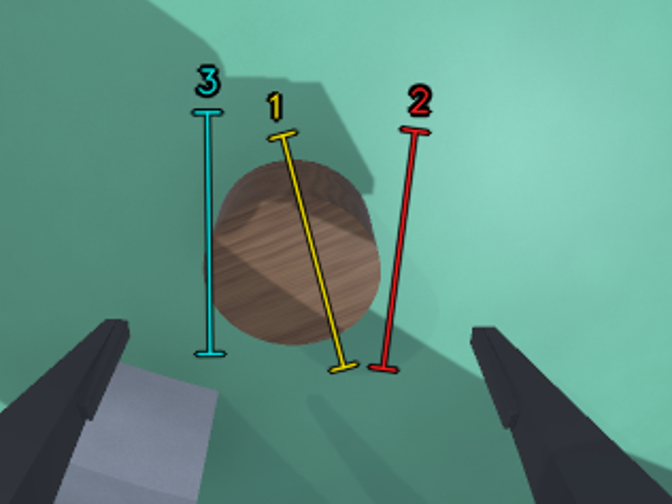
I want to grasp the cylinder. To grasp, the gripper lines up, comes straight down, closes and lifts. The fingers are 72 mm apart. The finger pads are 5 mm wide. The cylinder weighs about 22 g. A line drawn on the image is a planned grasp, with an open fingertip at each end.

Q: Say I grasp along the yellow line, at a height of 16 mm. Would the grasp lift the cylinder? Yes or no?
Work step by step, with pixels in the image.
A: Open fingertips: (282, 135) and (343, 367)
Way in: clear.
The fingers overlap it by 8 mm from their tips.
Width at the pads: 42 mm
Once gripped, the pads press on it about 10° from head-on.
Weight: about 22 g
Center of mass: (292, 252), 6 mm horizontally from the middle of where it's gripped
The pads can hold that.
Answer: Yes
